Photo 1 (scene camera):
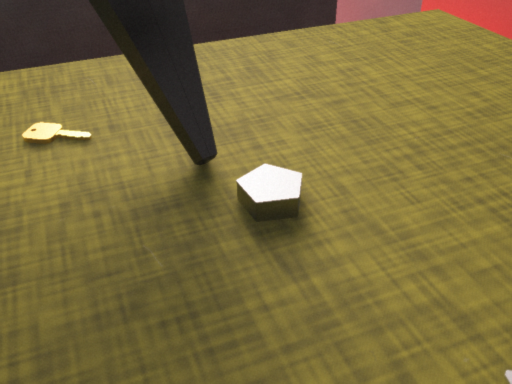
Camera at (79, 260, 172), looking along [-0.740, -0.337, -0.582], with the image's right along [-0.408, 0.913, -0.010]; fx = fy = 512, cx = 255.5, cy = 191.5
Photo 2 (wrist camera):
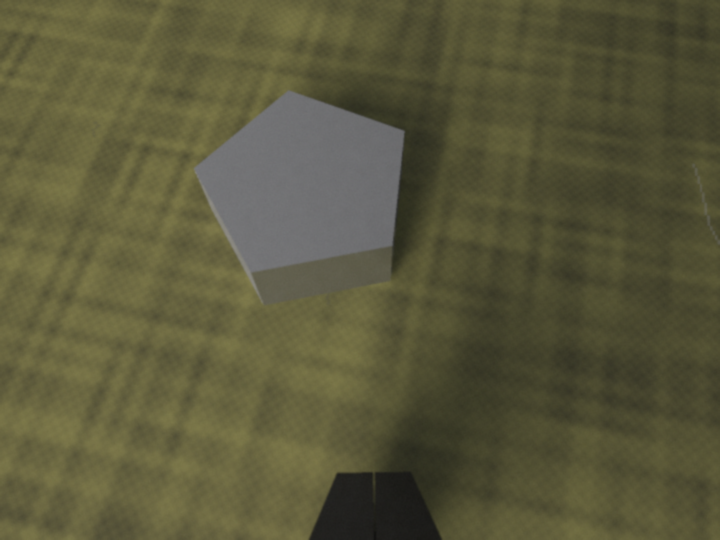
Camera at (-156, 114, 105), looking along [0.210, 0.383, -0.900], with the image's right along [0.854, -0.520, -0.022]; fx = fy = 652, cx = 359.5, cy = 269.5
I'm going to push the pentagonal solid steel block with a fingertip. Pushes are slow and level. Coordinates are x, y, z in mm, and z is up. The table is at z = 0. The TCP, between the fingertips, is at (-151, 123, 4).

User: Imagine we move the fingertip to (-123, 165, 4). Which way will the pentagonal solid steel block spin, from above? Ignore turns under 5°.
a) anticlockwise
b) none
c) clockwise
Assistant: a
